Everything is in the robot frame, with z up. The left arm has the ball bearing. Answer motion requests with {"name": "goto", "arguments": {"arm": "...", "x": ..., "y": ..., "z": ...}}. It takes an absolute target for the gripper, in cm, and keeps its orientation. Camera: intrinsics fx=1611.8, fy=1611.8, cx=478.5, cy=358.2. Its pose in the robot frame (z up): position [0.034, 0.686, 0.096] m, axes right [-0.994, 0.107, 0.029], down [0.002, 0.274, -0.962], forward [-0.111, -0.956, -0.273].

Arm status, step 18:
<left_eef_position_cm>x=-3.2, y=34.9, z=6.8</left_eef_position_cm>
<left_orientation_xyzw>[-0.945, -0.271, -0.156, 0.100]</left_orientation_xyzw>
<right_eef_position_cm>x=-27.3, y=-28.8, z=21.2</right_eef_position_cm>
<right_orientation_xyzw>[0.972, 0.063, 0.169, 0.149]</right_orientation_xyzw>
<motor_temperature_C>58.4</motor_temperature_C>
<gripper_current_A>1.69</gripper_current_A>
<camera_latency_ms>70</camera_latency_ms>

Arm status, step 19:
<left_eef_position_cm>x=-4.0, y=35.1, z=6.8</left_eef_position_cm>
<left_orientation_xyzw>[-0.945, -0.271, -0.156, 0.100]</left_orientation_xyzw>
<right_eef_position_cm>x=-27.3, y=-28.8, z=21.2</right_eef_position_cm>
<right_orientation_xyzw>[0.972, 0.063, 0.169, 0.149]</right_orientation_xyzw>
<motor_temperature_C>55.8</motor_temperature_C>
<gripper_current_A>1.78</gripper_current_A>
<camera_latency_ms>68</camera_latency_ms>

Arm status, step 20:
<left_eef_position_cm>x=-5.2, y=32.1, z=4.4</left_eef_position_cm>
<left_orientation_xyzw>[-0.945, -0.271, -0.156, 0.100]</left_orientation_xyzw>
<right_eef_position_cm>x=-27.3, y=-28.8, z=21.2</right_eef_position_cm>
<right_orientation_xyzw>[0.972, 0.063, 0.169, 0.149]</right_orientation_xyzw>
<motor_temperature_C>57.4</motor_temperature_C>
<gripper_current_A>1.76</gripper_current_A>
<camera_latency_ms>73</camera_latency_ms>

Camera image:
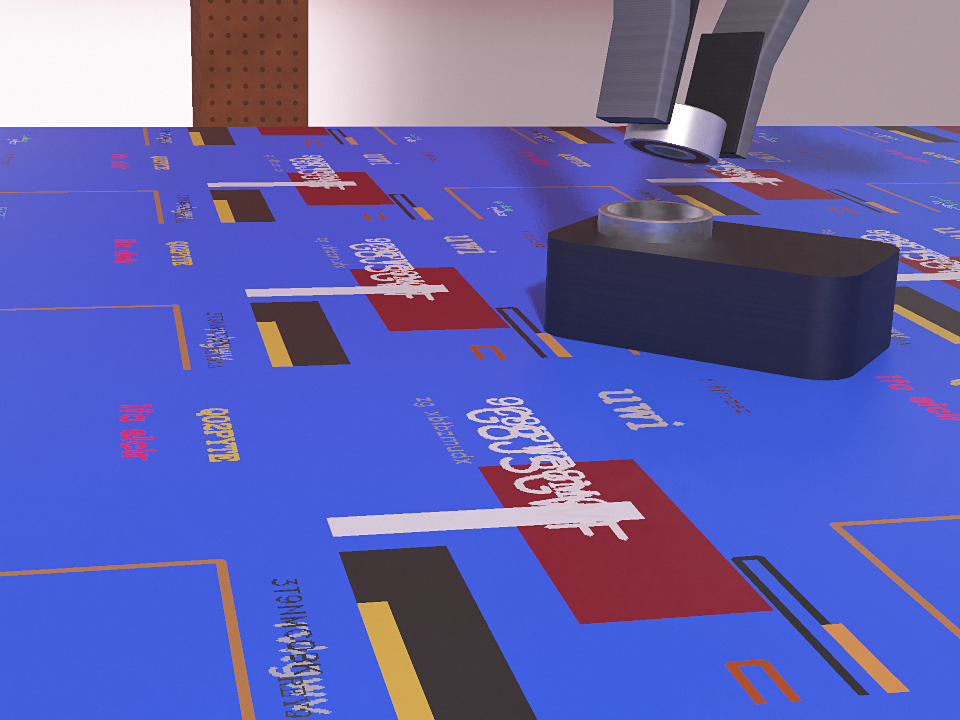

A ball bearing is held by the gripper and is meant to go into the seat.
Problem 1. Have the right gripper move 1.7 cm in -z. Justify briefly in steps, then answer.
Now at x=-27.3, y=-28.8, z=21.2
Move by x=0.0, y=0.0, z=-1.7
x: -27.3 + 0.0 = -27.3
y: -28.8 + 0.0 = -28.8
z: 21.2 - 1.7 = 19.5
So: {"name": "goto", "arguments": {"arm": "right", "x": -27.3, "y": -28.8, "z": 19.5}}
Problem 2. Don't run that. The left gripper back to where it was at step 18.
{"name": "goto", "arguments": {"arm": "left", "x": -3.2, "y": 34.9, "z": 6.8}}
